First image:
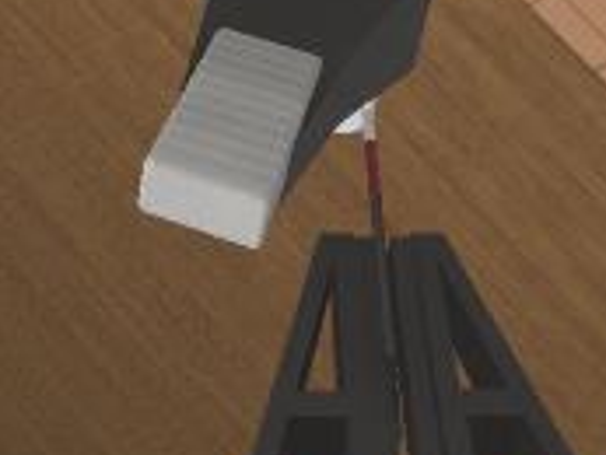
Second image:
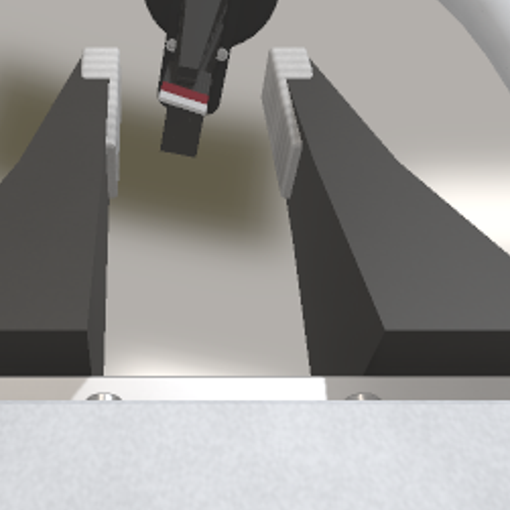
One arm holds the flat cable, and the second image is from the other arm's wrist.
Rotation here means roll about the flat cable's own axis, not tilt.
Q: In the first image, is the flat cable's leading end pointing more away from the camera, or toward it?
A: away
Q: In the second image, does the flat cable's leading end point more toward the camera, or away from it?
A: toward
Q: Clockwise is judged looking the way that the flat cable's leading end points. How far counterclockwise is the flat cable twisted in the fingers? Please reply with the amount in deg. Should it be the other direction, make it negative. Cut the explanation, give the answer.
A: 8
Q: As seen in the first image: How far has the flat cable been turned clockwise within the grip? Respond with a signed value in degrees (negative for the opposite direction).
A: -8
